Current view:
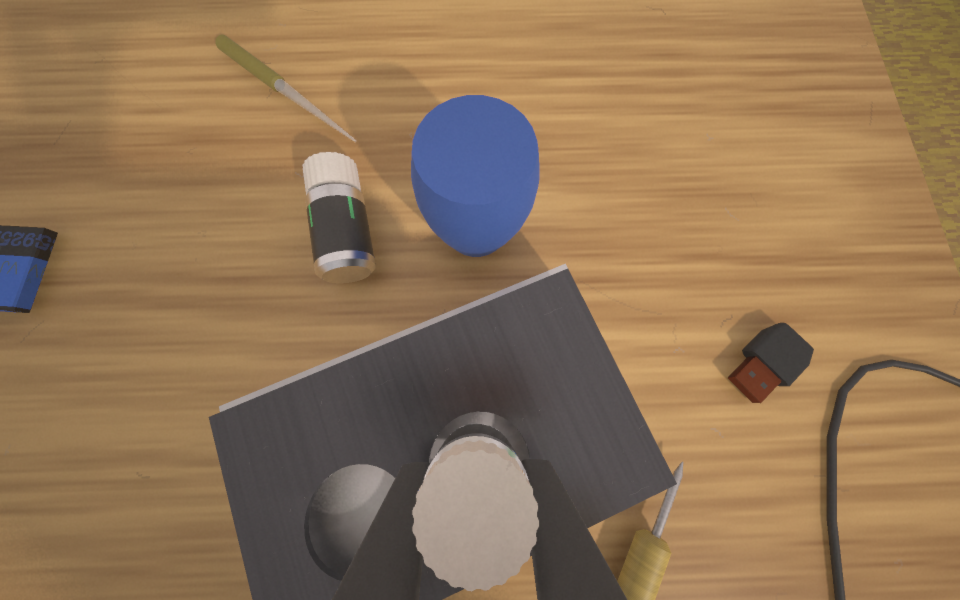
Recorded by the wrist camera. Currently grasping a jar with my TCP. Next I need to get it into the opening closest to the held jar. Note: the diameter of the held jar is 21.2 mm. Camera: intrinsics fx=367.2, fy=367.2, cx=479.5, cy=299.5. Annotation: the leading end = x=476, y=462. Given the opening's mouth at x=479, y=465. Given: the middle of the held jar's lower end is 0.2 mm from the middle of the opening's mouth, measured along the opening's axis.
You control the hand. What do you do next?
It's lined up and straight, so push it straight in.
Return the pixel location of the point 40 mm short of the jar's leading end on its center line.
x=475, y=507
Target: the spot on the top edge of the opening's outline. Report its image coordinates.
x=479, y=411
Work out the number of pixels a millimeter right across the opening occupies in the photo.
3.6
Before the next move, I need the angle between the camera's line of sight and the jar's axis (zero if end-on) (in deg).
10°
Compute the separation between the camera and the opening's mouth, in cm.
11.2 cm
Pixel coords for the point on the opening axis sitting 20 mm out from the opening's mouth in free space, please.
x=480, y=482
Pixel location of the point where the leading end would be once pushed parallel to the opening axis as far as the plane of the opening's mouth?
x=476, y=462
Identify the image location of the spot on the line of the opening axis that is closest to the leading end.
x=479, y=465
